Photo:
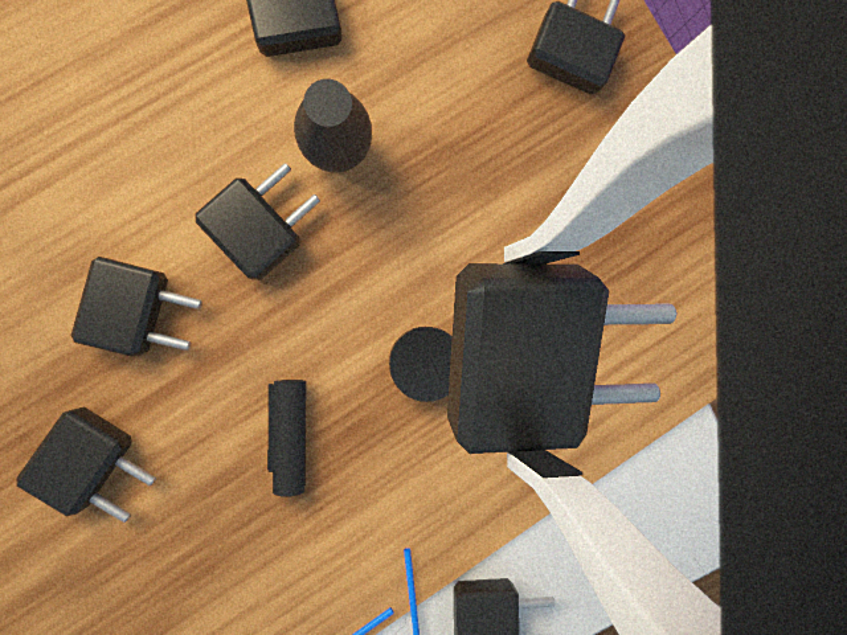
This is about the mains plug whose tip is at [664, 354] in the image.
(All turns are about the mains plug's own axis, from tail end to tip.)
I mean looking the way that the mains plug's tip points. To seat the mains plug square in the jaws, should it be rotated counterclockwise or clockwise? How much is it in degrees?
counterclockwise, 20.1 degrees
